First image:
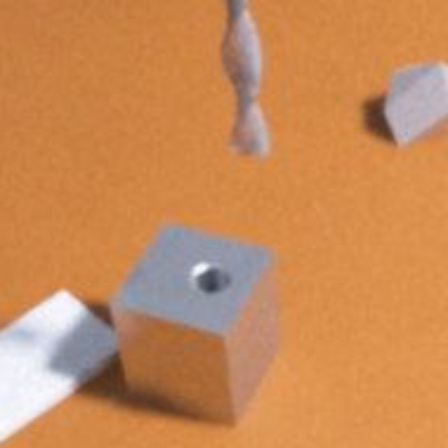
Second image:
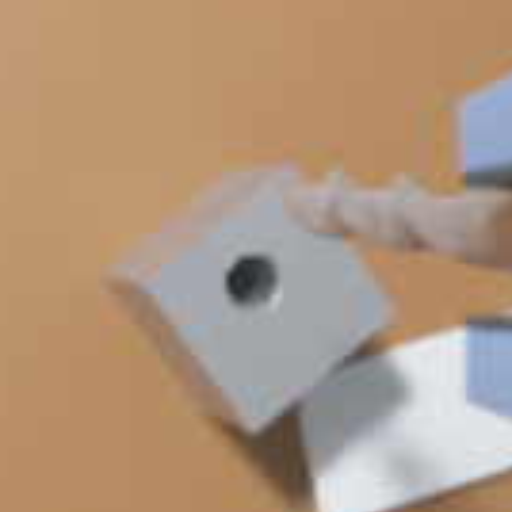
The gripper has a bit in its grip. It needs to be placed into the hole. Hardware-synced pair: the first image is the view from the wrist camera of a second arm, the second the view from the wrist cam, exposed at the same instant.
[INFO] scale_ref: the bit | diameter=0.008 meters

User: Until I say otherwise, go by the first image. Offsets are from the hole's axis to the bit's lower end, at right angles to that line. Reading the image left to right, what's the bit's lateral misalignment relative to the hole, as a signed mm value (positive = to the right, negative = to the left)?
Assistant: +12 mm

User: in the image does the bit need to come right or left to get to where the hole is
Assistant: left

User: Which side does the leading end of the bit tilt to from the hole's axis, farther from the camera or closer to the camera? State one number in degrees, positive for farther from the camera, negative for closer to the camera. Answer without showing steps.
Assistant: -3

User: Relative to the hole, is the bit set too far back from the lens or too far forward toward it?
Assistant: Too far forward toward the lens, 8 mm.

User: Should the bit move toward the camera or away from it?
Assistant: away
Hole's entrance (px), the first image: (211, 278)
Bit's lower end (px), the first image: (250, 150)
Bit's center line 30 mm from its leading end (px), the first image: (237, 17)
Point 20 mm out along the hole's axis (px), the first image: (202, 213)
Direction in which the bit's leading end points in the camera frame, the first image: [0.04, 0.64, 0.76]
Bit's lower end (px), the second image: (298, 200)
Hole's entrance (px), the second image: (253, 282)
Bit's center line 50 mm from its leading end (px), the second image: (465, 220)
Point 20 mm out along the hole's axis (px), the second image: (295, 288)
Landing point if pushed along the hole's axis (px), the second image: (207, 203)
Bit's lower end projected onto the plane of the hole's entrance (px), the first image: (263, 297)

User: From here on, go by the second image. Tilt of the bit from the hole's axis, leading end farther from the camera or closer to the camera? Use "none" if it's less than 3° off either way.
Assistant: none

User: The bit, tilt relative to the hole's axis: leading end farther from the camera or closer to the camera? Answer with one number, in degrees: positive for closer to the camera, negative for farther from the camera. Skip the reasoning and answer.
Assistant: 0
